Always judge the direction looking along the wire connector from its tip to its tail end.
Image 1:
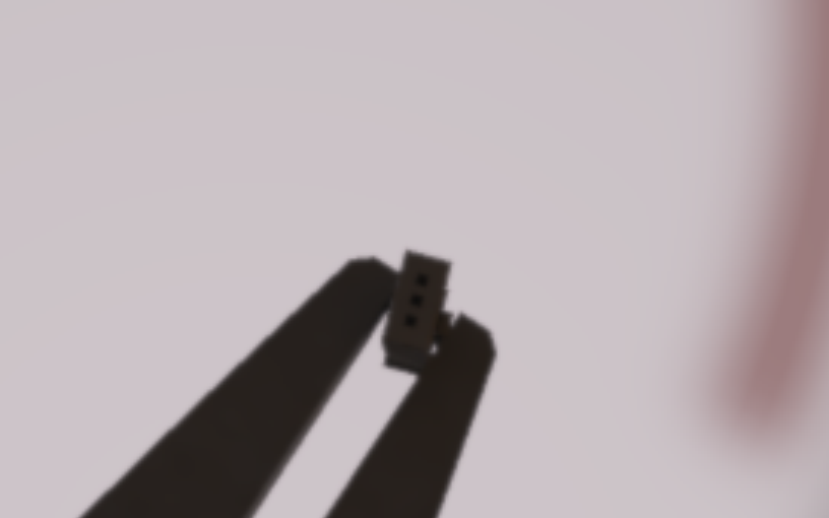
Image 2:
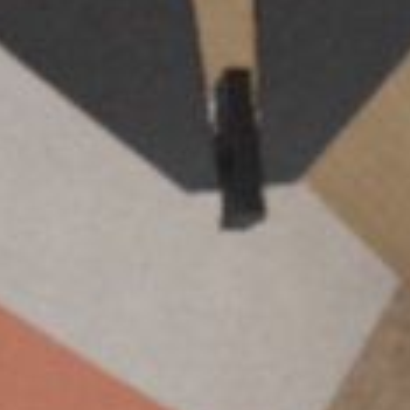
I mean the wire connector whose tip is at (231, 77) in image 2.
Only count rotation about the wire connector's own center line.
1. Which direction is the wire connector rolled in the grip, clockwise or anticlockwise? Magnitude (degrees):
Anticlockwise, 18°
